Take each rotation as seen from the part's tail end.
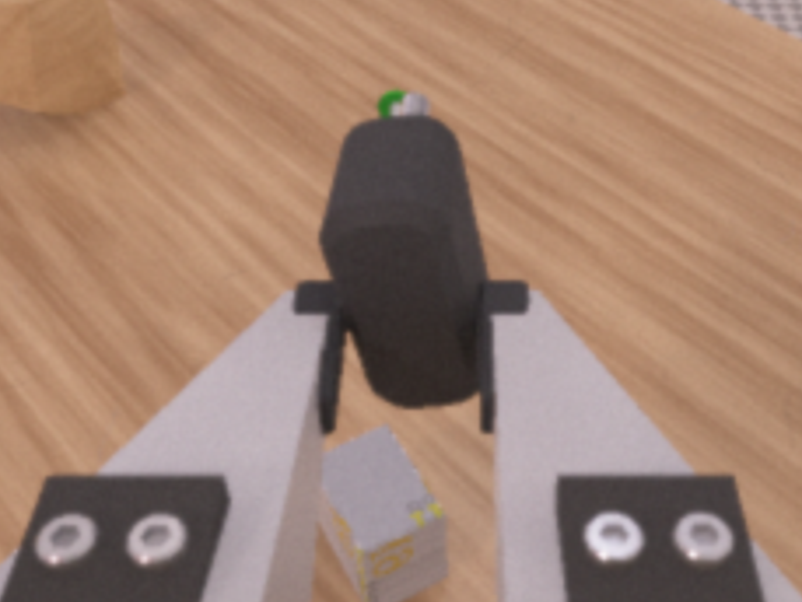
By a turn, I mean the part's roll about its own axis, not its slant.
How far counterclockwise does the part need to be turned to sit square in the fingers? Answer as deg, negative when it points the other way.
-10

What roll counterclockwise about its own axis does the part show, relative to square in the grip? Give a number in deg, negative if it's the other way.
10
